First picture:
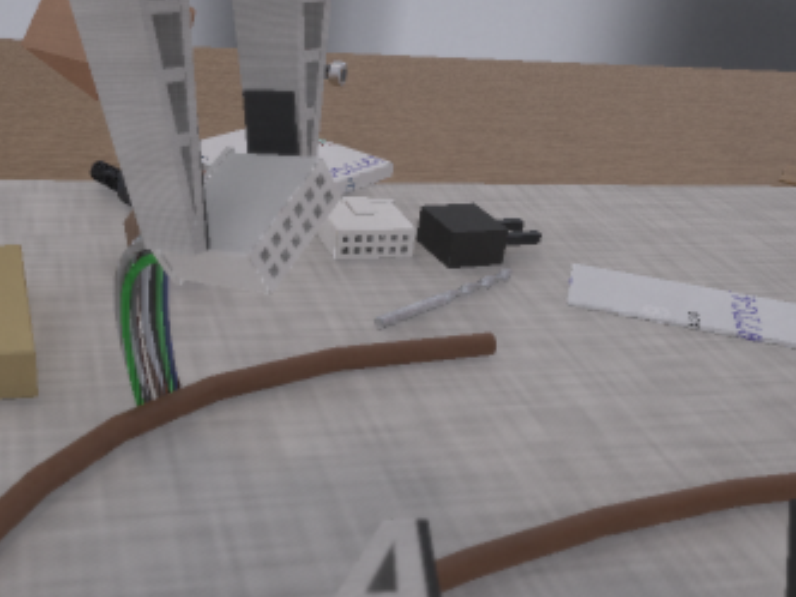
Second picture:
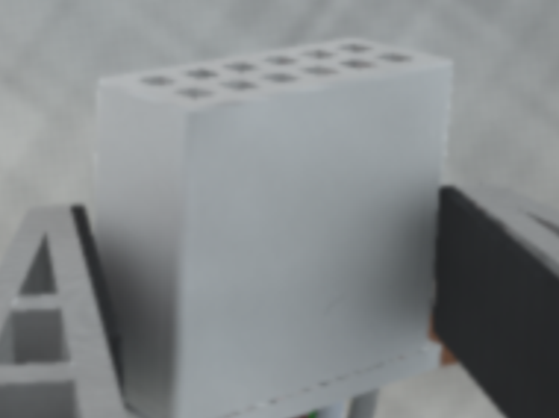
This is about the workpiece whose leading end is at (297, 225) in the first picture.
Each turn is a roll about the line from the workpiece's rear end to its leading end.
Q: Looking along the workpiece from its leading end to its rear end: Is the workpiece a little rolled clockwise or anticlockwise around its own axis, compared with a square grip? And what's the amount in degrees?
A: 32° anticlockwise
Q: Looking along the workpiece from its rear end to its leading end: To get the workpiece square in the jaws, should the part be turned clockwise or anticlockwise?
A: anticlockwise
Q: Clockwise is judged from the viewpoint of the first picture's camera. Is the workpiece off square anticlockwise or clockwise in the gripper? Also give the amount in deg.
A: 32° anticlockwise
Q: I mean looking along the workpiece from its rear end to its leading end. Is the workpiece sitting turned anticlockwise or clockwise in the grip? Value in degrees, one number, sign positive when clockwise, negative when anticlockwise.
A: 32
